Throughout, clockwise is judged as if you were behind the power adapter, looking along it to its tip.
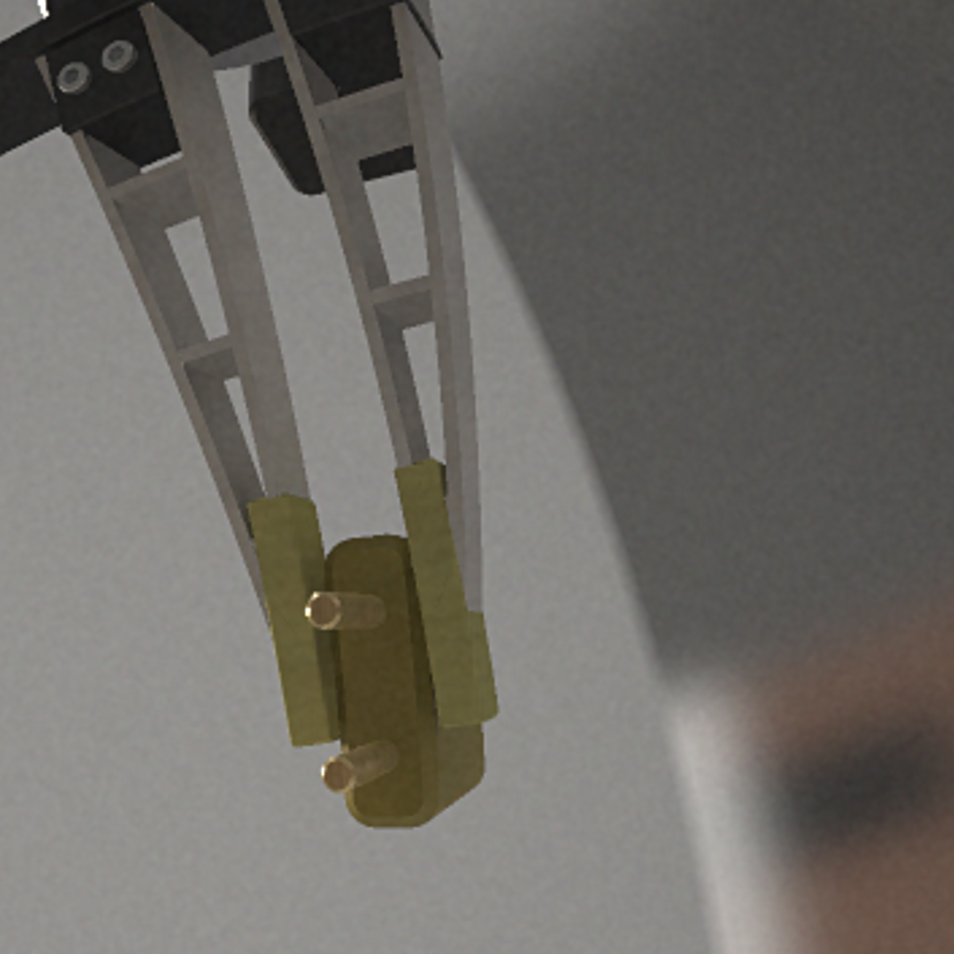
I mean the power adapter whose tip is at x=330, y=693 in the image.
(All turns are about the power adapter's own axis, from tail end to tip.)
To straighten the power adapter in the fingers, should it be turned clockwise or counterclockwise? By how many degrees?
5 degrees clockwise
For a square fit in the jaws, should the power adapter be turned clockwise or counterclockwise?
Clockwise
